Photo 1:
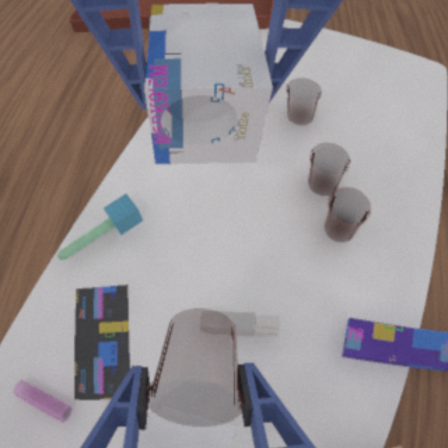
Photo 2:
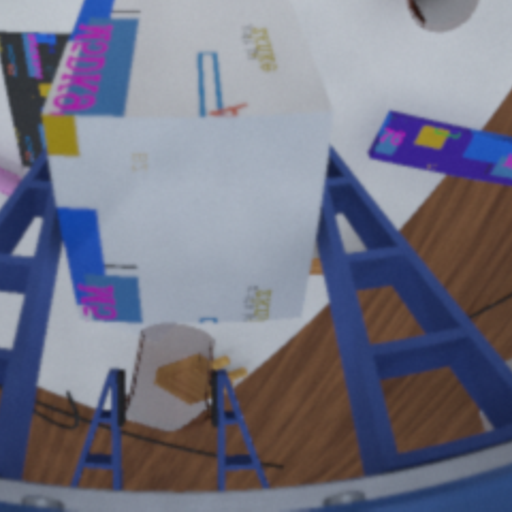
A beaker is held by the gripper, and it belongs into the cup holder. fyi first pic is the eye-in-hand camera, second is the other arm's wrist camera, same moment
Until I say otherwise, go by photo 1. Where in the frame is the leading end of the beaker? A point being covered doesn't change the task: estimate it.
(202, 331)

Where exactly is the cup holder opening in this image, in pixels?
(199, 122)

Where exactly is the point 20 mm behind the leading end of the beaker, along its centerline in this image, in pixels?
(197, 376)

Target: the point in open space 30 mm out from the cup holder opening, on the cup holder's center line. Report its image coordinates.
(202, 189)

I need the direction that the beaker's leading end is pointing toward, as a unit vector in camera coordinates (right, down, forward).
[0.10, -0.49, 0.87]

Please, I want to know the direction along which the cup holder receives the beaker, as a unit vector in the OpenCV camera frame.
[-0.03, -0.87, 0.50]

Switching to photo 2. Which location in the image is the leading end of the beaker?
(177, 337)

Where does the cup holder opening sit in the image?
(175, 261)

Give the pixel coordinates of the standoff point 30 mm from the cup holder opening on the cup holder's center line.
(178, 331)

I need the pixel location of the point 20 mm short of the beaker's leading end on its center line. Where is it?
(170, 385)

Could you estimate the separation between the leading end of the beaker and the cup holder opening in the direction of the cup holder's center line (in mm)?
72.9

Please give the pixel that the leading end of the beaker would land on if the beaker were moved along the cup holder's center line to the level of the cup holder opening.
(171, 186)

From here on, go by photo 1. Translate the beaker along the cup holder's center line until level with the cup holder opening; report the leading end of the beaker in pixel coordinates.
(195, 161)

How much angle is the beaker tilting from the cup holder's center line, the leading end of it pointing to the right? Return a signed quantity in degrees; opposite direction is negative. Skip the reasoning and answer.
6

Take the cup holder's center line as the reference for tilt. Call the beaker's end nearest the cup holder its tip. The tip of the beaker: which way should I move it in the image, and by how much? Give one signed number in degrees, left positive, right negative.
6°

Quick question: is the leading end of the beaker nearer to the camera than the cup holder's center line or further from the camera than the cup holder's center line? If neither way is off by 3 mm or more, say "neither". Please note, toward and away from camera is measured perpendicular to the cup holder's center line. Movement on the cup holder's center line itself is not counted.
Further

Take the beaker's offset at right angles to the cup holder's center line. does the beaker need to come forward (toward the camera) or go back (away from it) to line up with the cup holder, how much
forward, 26.3 mm

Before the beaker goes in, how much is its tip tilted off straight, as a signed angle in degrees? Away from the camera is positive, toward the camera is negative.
+31°

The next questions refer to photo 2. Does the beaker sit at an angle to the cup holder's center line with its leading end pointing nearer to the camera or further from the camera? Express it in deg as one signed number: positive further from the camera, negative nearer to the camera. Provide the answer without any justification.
31

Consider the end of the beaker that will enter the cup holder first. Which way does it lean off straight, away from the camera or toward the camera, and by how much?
Away from the camera, 31°

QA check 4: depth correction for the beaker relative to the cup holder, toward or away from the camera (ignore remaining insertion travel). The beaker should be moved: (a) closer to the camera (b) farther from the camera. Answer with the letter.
a
